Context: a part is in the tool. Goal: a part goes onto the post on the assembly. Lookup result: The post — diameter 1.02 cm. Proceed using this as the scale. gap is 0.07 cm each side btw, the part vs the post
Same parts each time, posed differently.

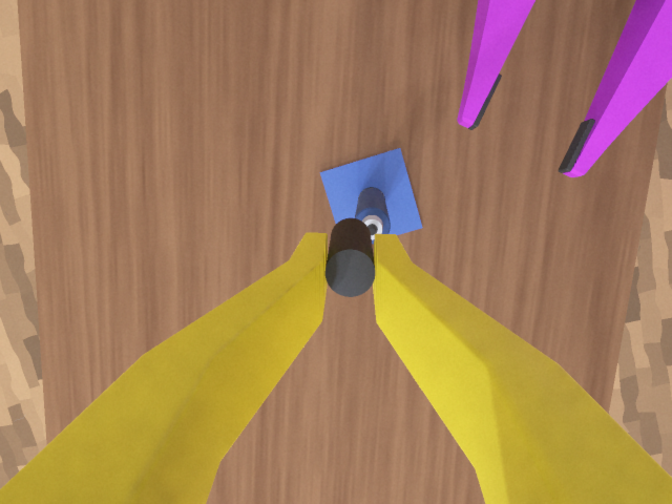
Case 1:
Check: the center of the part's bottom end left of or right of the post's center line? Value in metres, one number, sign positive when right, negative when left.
-0.008
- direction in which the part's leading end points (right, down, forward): [0.03, -0.29, 0.96]

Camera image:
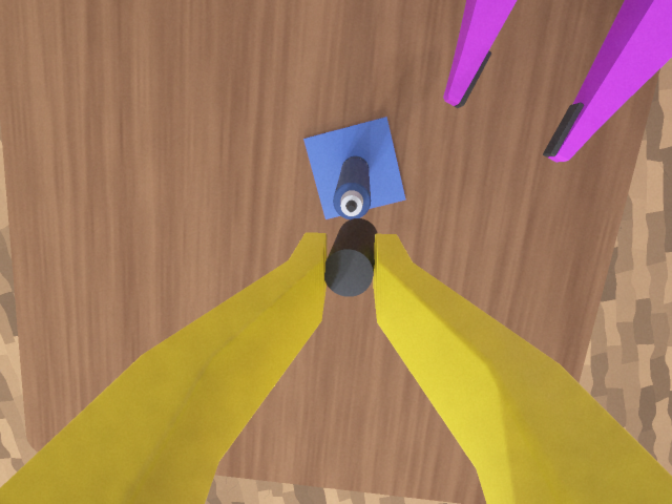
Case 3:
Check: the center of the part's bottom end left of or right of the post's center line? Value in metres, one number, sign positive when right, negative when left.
0.003
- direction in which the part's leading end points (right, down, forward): [0.11, -0.28, 0.95]

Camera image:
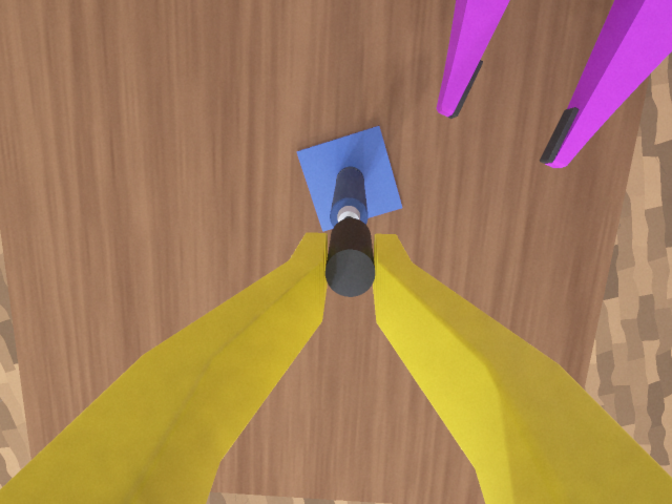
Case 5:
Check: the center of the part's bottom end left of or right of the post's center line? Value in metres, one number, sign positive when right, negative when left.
0.001
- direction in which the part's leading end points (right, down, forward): [0.03, -0.29, 0.96]
